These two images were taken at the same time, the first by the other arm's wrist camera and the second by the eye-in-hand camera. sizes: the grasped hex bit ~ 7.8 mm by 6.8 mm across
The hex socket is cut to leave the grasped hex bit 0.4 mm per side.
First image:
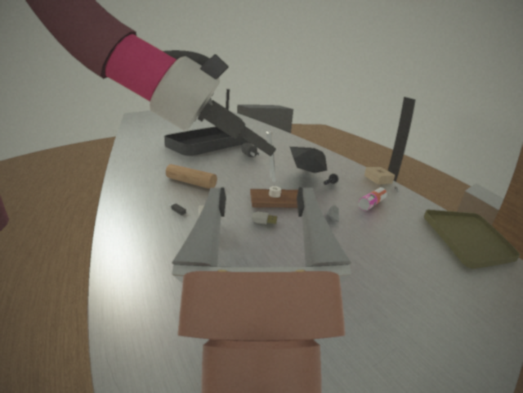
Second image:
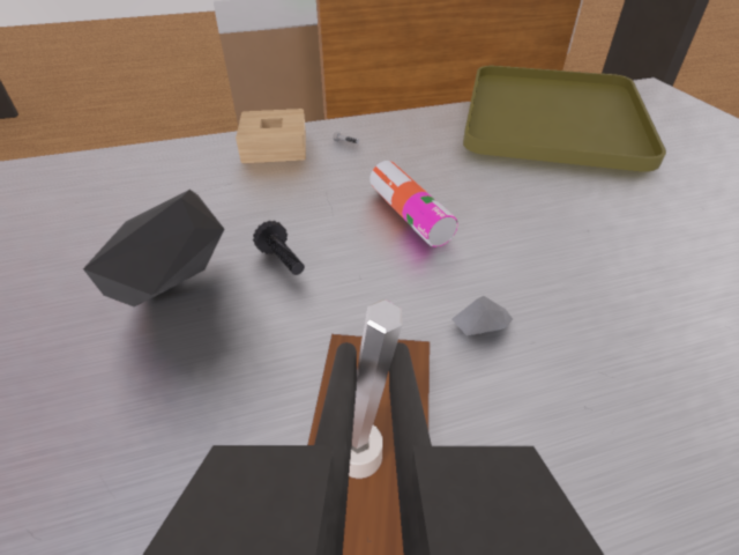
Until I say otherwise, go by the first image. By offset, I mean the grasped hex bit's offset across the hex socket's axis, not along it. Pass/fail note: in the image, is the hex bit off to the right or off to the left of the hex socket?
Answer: Off to the left
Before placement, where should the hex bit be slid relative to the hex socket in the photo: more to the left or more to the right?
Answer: It should be slid more to the right.
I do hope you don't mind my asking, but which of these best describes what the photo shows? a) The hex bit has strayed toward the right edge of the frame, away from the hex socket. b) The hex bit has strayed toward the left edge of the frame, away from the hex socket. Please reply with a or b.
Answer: b
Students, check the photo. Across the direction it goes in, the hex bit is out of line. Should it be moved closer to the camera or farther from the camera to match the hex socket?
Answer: Farther
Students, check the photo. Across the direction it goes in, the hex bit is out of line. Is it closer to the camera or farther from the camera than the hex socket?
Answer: Closer
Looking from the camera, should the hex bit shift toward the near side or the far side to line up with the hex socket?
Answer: Far side
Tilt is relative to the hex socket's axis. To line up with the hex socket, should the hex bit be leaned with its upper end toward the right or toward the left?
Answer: Its upper end should be leaned toward the right.
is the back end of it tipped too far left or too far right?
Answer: left
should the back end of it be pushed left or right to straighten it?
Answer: right
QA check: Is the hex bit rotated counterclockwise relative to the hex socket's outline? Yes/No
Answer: Yes
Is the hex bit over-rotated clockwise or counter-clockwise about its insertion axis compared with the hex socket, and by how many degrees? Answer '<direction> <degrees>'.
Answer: counter-clockwise 6
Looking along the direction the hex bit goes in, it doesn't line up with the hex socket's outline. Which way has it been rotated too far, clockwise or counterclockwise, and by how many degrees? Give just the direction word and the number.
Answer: counterclockwise 6
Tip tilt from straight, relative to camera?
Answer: 9° away from the camera.
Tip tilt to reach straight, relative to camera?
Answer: 9° toward the camera.
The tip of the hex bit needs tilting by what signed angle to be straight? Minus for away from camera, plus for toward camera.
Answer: +9°
